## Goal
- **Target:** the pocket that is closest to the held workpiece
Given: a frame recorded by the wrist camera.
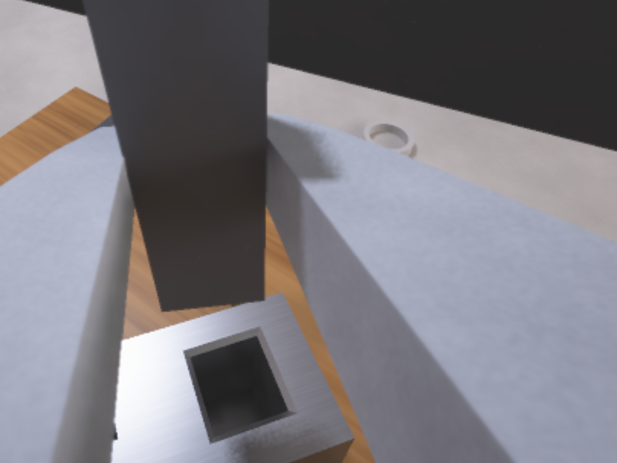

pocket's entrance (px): (237, 380)
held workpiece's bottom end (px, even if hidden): (207, 262)
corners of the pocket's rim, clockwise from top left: (189, 354), (257, 333), (289, 408), (214, 434)
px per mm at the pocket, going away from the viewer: 3.2
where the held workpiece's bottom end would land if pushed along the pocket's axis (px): (209, 368)

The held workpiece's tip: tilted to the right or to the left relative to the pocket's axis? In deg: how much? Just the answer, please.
right, 3°

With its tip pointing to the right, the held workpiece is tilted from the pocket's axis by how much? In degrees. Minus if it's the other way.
3

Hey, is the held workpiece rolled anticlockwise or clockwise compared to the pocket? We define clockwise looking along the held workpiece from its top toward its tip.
clockwise

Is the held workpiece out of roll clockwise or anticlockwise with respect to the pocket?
clockwise

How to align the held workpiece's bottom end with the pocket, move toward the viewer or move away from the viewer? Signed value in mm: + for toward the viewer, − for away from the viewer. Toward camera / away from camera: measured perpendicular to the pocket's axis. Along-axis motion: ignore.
3.1
